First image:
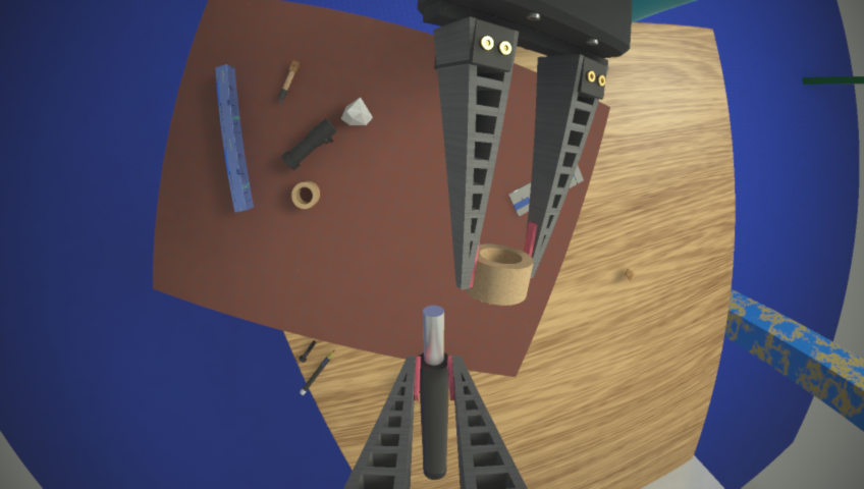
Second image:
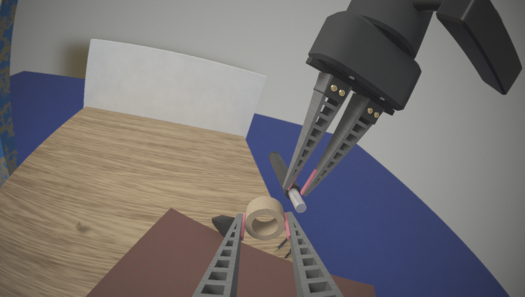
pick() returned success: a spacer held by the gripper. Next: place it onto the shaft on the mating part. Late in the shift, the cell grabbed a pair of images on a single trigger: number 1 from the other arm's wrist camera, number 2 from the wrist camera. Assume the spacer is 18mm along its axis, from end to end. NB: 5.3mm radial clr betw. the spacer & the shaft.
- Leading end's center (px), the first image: [494, 290]
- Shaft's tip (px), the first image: [433, 311]
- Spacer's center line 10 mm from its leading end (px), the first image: [498, 271]
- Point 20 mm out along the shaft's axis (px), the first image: [433, 272]
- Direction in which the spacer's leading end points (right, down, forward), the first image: [-0.09, 0.94, 0.33]
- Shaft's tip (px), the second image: [301, 208]
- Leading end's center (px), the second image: [264, 212]
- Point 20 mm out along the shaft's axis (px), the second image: [307, 221]
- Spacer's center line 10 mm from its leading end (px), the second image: [264, 219]
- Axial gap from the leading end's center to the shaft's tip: 3 mm
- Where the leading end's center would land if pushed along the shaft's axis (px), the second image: [264, 210]
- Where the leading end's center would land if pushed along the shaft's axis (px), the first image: [494, 295]
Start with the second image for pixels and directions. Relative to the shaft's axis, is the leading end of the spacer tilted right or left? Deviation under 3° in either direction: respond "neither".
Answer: Right
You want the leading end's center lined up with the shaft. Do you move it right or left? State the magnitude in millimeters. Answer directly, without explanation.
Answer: 30 mm right
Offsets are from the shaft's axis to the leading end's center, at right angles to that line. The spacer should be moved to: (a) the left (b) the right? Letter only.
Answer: b
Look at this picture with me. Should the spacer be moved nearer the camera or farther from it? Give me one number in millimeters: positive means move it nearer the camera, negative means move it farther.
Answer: -12 mm
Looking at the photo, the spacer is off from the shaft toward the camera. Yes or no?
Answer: Yes
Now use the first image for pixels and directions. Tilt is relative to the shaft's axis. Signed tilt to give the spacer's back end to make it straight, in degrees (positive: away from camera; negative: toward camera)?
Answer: -4°
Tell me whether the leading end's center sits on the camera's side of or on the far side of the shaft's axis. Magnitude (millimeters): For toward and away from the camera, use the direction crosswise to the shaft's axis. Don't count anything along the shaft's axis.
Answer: 16 mm to the far side
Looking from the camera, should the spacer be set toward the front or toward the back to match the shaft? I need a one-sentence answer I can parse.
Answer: It should be set toward the front.
